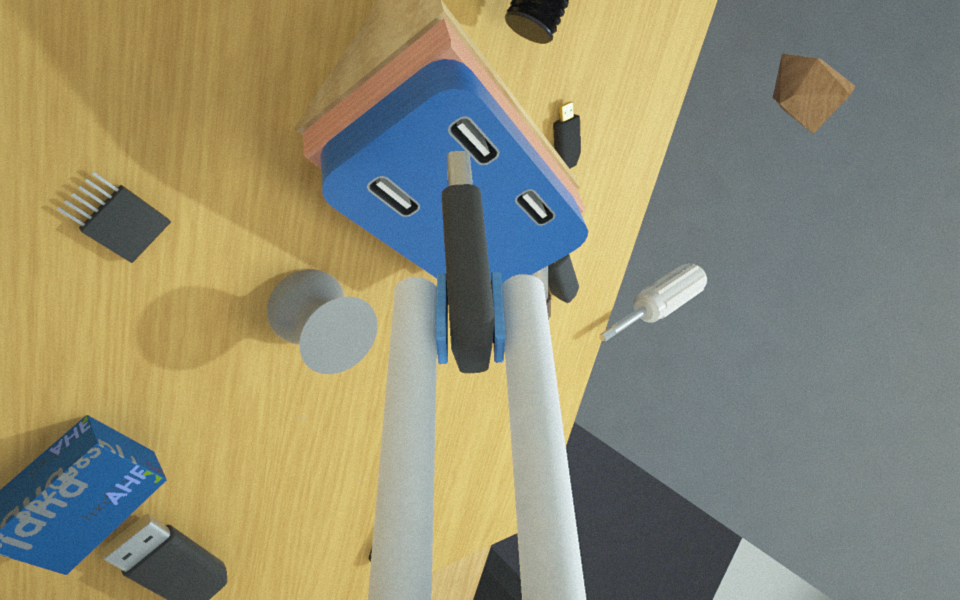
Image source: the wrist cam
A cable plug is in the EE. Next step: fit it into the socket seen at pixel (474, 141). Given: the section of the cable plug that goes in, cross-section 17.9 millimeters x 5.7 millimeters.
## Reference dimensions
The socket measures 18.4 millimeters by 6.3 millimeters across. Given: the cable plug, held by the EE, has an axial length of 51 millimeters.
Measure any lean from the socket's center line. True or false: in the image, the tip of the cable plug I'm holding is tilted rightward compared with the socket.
True
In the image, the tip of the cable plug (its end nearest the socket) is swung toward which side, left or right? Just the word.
right
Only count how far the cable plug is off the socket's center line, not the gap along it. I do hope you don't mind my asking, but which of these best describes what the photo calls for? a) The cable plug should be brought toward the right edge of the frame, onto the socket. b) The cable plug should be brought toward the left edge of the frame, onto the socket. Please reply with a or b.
a
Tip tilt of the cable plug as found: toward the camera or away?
As found, the tip is tilted 4° toward the camera.
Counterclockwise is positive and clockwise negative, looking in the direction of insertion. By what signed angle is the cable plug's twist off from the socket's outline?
-34°
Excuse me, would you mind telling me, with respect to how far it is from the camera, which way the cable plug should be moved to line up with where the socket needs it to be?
Farther from the camera
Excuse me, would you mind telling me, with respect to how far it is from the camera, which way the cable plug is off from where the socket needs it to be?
Too near the camera
